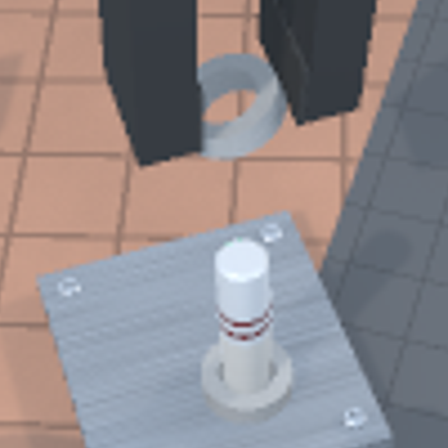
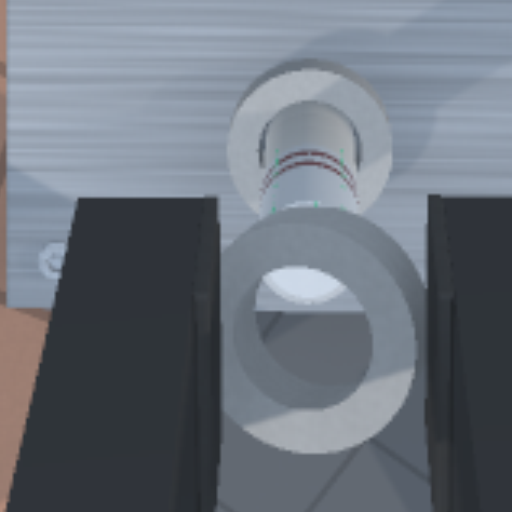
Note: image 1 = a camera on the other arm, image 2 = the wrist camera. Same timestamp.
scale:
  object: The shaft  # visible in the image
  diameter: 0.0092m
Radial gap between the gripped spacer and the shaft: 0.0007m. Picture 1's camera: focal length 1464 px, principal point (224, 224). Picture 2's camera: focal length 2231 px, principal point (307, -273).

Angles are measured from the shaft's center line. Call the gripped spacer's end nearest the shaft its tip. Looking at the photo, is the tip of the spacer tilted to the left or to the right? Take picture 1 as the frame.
To the right.
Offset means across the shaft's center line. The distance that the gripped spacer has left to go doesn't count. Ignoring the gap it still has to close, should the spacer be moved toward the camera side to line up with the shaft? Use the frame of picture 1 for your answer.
Yes
